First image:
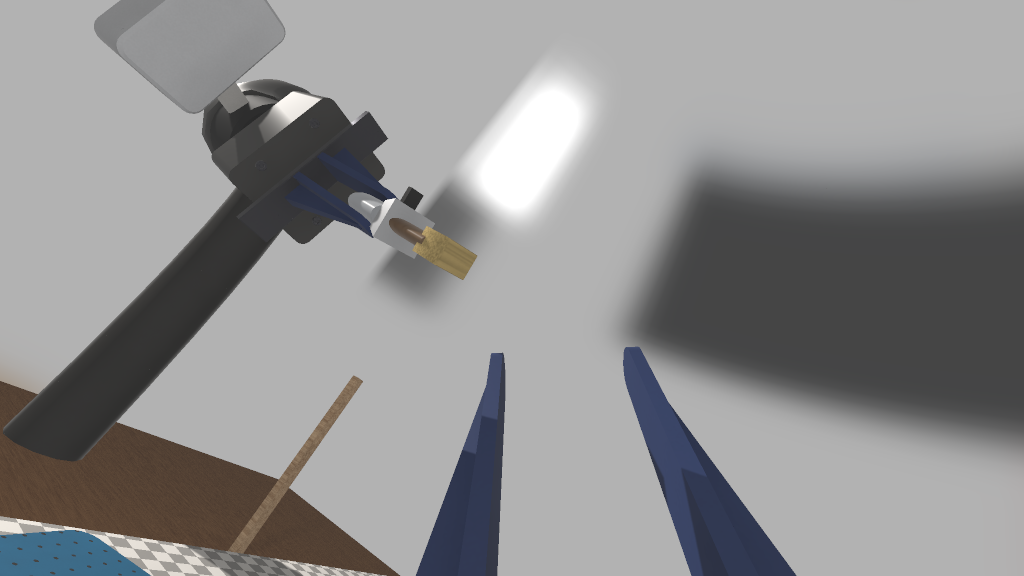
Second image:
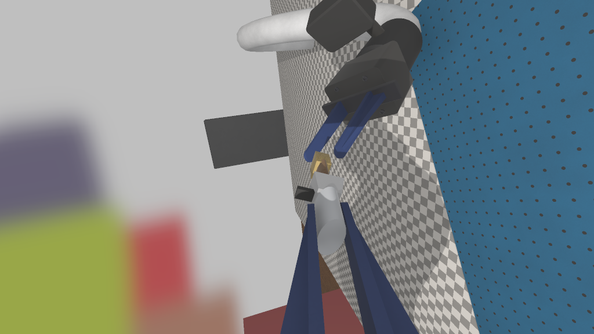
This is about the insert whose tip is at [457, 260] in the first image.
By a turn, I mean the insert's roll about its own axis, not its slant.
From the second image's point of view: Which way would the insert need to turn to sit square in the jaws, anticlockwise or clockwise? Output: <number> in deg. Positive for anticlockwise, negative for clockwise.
18
